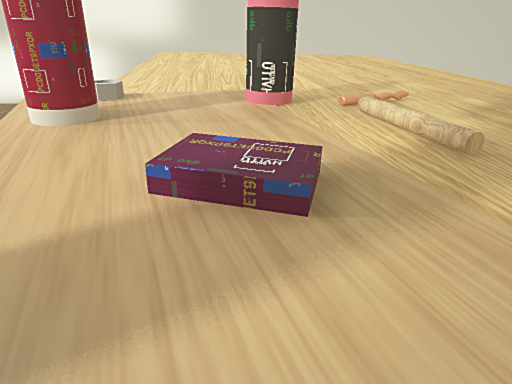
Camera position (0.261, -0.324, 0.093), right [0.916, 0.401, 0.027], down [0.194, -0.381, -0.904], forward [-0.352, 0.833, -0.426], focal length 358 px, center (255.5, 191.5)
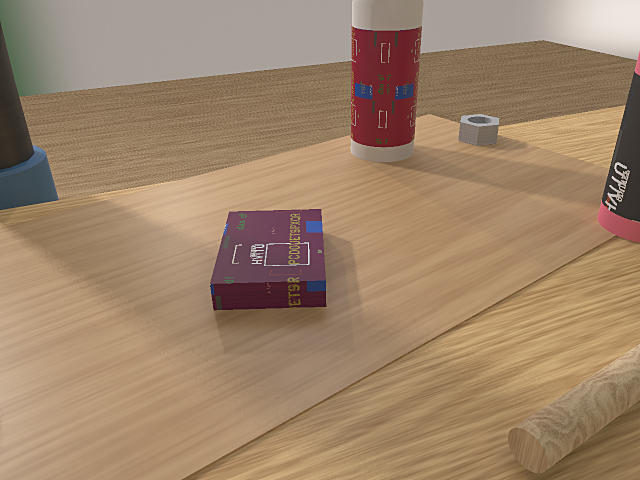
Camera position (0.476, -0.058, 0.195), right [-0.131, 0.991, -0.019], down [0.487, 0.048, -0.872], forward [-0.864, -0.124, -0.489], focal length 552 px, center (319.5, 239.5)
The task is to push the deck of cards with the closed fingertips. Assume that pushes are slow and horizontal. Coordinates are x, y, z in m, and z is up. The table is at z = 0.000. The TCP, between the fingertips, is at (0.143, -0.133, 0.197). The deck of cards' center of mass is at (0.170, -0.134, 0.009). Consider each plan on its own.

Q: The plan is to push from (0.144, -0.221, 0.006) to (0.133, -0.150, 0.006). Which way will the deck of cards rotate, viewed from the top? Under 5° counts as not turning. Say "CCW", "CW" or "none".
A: CW

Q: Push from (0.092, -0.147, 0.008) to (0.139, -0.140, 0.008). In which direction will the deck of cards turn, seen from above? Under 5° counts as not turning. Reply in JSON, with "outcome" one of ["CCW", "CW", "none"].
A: {"outcome": "none"}

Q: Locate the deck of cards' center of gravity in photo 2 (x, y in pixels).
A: (272, 254)
